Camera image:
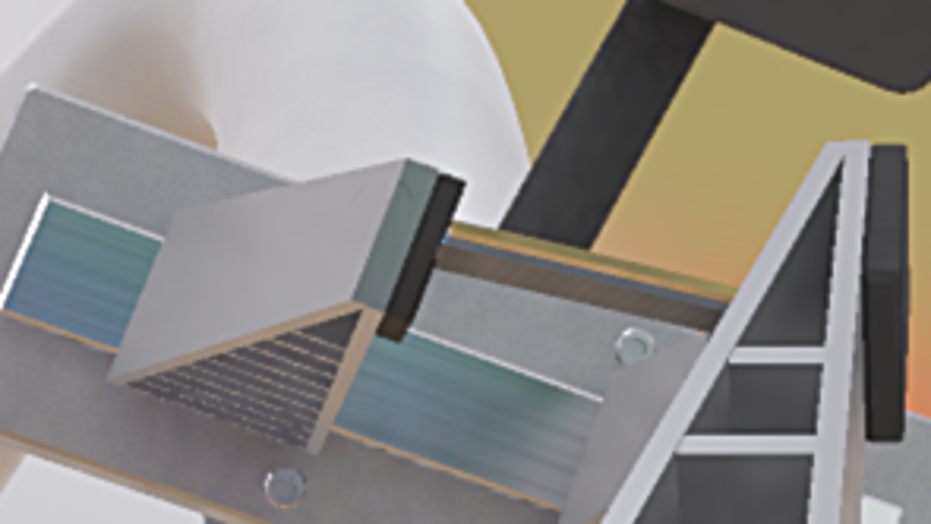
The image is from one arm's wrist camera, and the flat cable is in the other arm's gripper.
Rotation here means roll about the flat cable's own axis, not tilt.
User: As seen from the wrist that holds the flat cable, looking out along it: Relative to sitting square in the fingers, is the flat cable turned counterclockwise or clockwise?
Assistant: clockwise
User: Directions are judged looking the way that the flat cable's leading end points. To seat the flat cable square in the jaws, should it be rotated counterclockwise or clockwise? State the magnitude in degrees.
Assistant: 7° counterclockwise
